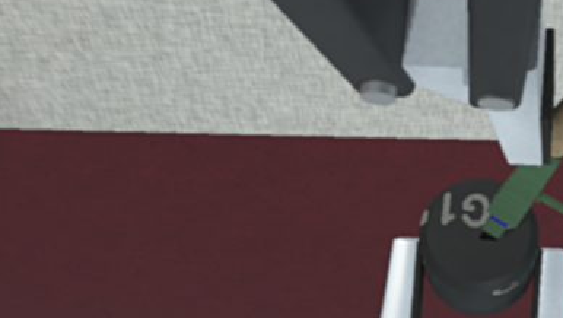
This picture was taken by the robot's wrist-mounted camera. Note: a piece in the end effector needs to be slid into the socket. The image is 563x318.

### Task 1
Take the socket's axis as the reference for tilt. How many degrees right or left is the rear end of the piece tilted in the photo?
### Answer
13° right.
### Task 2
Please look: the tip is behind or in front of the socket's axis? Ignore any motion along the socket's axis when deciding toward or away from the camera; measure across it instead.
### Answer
In front
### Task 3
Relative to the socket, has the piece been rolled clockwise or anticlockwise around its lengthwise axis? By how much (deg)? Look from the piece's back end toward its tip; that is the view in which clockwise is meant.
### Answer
Clockwise, 23 deg
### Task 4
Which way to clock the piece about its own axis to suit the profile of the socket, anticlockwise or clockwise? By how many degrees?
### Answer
Anticlockwise, 23 deg
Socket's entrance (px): (489, 235)
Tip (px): (491, 230)
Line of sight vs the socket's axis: 17 deg
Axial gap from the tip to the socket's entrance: 7.7 mm
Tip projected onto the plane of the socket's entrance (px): (491, 240)
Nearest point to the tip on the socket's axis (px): (489, 225)
